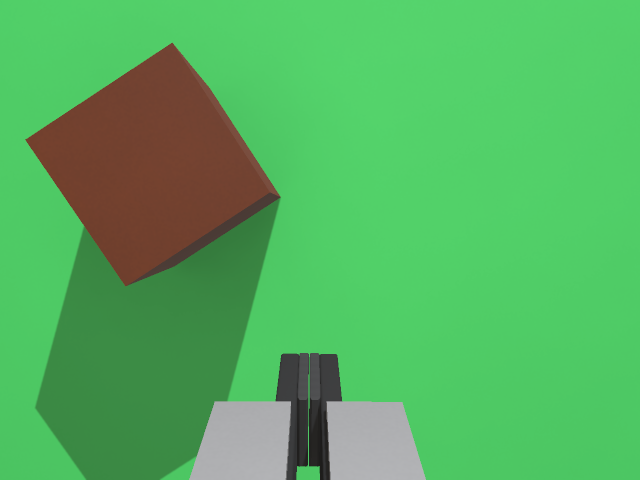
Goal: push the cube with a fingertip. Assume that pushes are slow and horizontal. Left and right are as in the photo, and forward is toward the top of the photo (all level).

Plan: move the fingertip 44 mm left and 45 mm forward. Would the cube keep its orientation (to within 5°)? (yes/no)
no
